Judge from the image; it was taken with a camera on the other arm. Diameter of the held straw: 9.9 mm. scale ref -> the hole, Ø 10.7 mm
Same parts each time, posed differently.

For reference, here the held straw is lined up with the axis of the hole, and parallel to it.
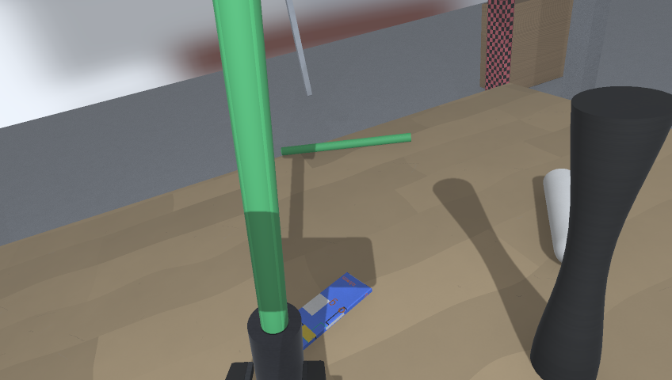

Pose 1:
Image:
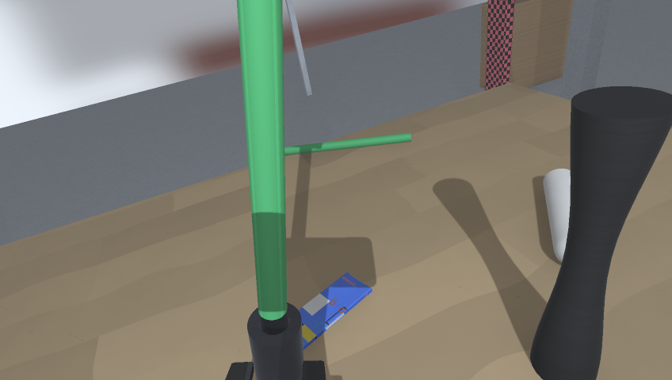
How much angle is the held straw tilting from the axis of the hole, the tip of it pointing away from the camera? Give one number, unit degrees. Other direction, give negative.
-2
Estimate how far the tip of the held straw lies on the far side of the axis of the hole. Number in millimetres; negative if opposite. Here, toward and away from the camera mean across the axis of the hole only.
-0.2
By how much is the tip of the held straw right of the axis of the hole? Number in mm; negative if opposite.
-0.1

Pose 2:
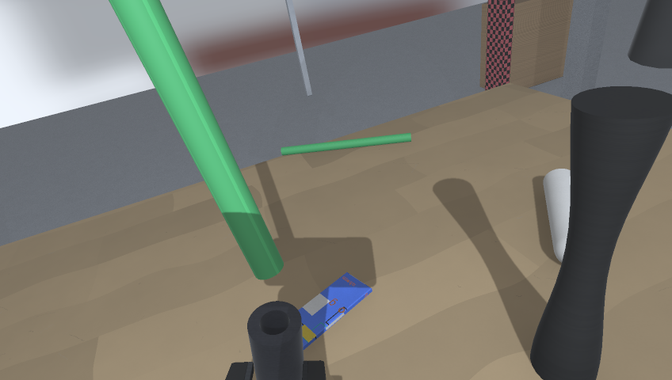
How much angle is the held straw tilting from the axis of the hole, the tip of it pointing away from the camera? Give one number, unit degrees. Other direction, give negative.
-8
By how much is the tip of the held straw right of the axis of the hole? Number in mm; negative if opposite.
0.3

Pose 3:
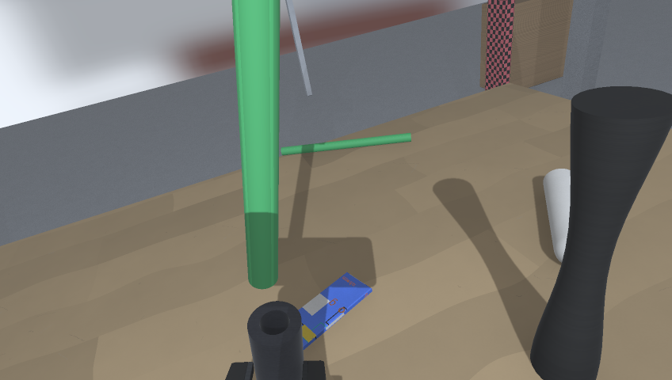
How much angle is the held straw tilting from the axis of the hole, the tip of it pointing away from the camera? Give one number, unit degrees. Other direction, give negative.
3
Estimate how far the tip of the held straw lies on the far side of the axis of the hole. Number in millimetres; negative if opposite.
3.4
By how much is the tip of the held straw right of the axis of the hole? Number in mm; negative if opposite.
-2.0

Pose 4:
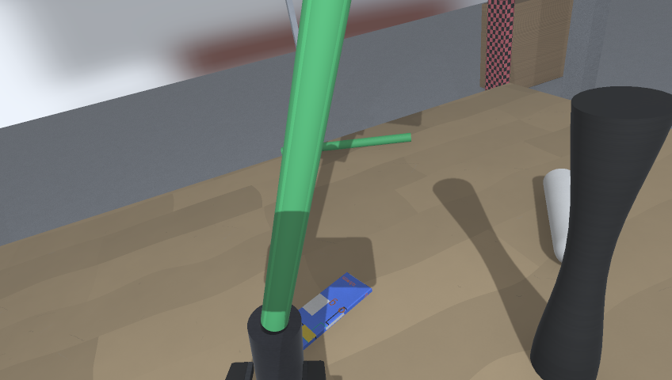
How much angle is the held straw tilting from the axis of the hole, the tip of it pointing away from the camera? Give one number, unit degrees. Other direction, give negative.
4
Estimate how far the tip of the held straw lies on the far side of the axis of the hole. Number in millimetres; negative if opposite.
0.3
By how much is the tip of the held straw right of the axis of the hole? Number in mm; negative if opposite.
0.1

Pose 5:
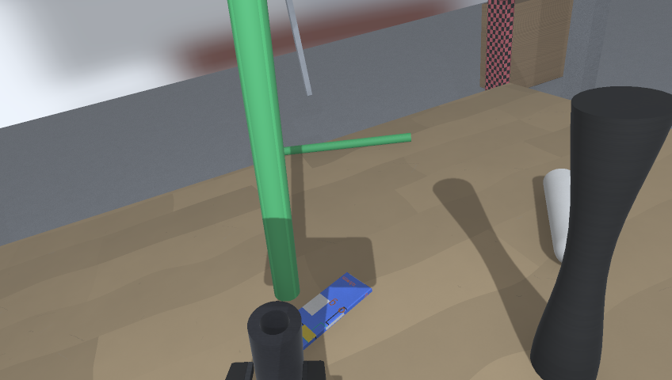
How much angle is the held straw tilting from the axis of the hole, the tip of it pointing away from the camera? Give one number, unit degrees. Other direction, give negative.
-3
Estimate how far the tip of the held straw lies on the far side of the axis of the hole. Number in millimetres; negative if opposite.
12.9
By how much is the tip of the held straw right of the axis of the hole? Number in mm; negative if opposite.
5.7

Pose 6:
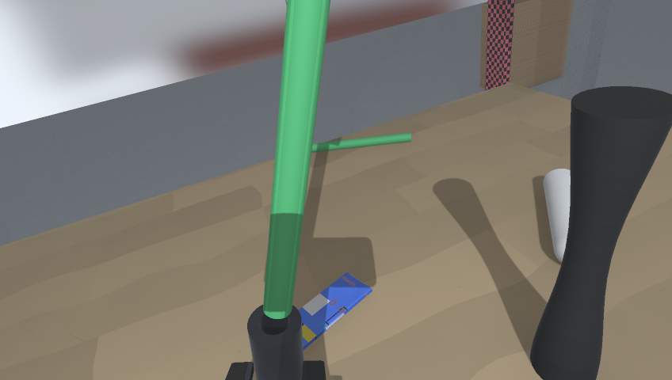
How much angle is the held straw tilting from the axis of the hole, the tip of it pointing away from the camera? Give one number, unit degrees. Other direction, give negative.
-4
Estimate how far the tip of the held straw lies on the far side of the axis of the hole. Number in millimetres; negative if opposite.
-0.7
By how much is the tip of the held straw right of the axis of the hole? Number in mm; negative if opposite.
1.5

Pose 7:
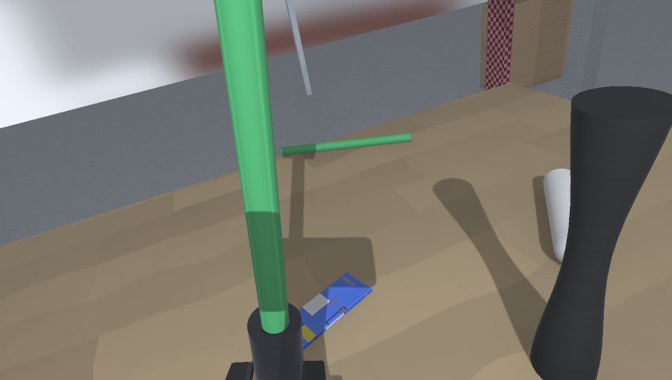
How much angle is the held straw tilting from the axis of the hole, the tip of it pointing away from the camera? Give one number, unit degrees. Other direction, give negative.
0
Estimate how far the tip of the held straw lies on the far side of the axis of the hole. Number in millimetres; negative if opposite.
-0.1
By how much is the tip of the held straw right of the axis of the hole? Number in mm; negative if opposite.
0.3
